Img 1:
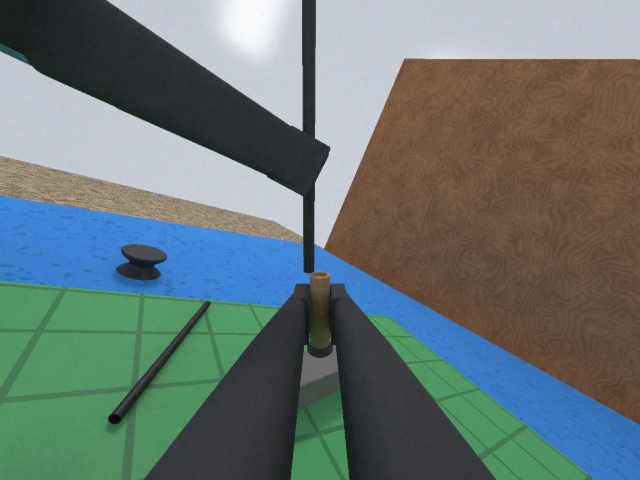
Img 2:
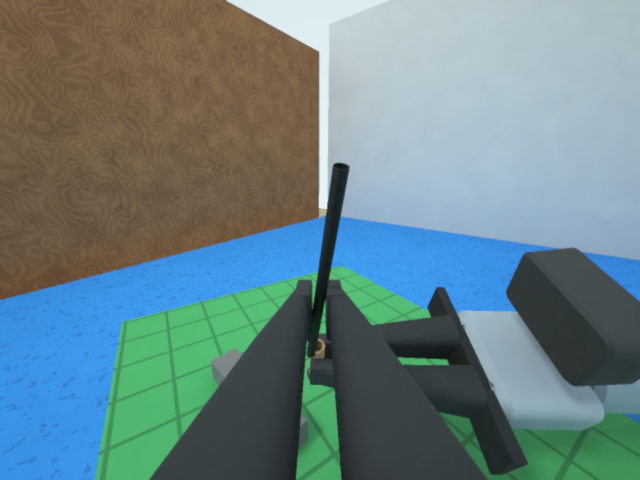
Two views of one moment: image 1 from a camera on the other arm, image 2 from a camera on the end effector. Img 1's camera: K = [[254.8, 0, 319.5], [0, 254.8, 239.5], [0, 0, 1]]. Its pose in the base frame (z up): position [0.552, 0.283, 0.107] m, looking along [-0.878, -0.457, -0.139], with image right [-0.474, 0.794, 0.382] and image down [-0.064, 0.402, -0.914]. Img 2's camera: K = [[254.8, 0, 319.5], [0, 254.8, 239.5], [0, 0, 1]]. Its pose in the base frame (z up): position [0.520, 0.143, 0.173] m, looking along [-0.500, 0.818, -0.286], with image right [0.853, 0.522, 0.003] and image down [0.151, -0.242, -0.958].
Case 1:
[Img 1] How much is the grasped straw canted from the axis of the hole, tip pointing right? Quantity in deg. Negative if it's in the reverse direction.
-1
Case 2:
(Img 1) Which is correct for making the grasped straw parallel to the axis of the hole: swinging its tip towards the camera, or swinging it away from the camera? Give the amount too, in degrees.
towards, 5°
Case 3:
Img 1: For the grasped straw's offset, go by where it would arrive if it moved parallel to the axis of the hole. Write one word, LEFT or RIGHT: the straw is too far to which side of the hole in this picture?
LEFT
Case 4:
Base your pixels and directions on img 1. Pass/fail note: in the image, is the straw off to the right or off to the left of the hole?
Off to the left
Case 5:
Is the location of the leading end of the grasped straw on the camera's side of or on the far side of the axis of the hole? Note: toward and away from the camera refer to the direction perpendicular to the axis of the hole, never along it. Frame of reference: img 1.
far side
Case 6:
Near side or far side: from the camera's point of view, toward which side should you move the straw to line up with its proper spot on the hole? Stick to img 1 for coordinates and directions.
Near side
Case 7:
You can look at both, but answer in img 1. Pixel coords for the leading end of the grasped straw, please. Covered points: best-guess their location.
[308, 271]
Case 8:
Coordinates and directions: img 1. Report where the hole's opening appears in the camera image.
[320, 274]
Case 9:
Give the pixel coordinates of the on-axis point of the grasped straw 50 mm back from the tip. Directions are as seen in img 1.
[308, 146]
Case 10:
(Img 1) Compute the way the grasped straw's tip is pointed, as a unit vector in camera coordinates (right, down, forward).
[-0.01, 0.97, 0.25]
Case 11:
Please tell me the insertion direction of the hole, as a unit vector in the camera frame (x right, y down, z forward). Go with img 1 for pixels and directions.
[0.00, 0.98, 0.18]
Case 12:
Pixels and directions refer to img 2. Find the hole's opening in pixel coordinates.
[317, 345]
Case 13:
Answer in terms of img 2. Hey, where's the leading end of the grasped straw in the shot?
[310, 353]
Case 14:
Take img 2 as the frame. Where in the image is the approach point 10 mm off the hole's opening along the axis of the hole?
[317, 335]
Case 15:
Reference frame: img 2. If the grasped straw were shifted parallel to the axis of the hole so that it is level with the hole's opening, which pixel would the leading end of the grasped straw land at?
[310, 354]
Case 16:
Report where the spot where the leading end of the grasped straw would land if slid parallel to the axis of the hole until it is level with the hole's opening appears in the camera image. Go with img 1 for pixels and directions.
[308, 272]
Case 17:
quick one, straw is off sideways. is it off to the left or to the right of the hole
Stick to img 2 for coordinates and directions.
to the left
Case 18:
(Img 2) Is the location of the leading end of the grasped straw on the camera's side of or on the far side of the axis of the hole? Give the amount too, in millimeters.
camera's side, 4.7 mm
